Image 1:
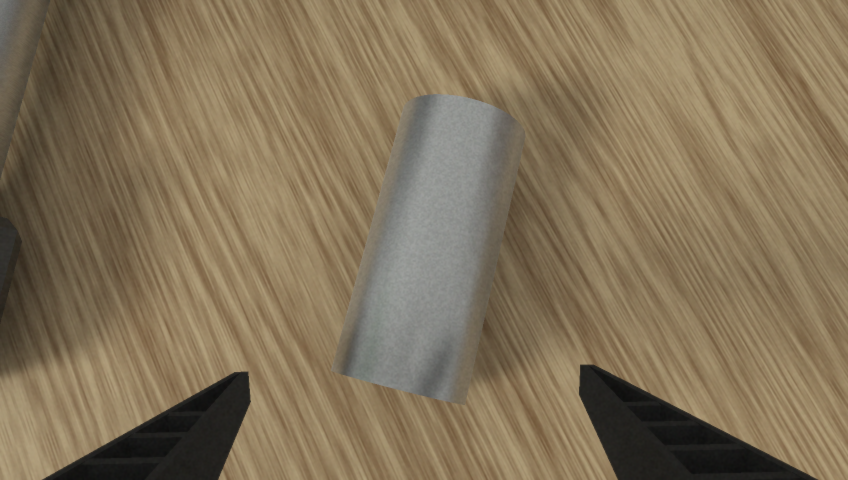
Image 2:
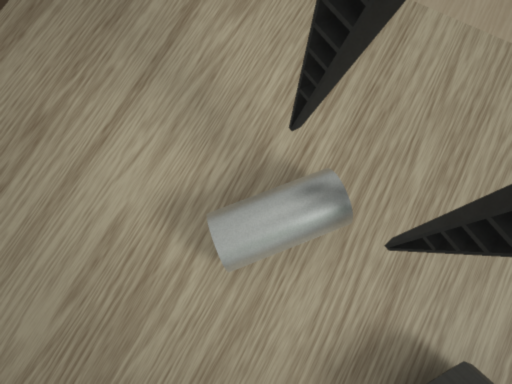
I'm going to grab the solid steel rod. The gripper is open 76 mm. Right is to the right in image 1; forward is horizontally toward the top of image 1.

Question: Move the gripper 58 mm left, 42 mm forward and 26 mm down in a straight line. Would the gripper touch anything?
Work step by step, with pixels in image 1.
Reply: Path of the gripper's tip: [415, 383] to [212, 230]
Height above the table: 40 mm to 14 mm
After 31 mm, a finger hits the solid steel rod at [472, 323].
Answer: Yes
